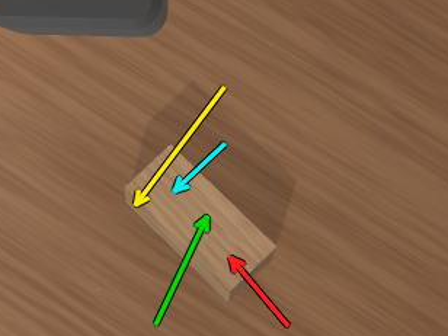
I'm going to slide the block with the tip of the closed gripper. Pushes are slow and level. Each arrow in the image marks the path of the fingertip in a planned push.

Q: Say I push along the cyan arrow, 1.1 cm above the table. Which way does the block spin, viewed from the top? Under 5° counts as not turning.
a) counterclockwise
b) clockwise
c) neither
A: a
